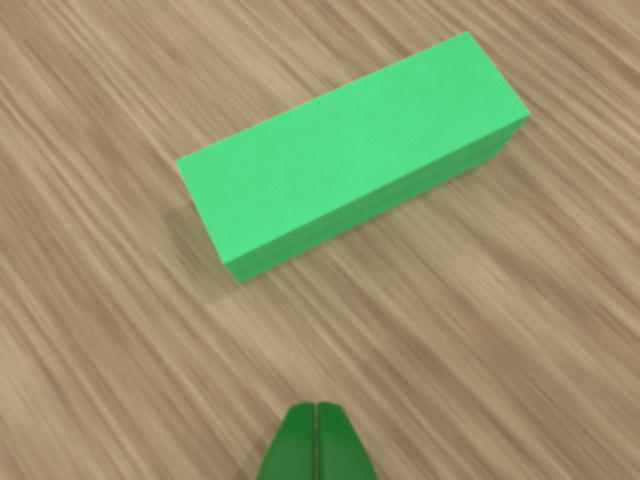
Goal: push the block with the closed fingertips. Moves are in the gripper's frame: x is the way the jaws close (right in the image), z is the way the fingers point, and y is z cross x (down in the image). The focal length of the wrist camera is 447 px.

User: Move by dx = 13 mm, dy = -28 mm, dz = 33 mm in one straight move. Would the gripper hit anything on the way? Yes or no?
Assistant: No
